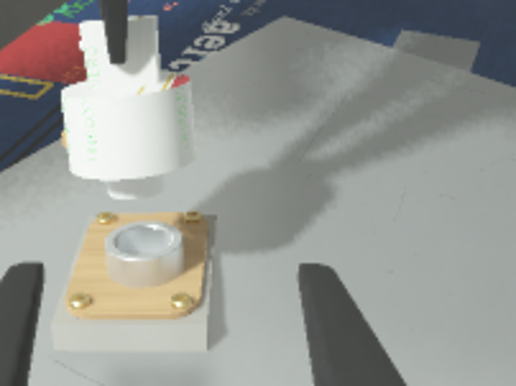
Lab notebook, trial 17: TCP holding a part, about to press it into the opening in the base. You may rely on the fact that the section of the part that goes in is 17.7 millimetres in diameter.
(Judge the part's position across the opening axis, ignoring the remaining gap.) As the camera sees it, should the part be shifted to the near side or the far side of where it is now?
the far side

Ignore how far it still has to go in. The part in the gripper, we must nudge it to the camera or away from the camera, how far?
Away from the camera, 5.2 mm.

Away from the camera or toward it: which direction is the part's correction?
Away from the camera.

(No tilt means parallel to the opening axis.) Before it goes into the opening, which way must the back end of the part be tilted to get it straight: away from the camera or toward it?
The back end must be tilted 10° toward the camera.

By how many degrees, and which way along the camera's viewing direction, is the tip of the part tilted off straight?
10° toward the camera
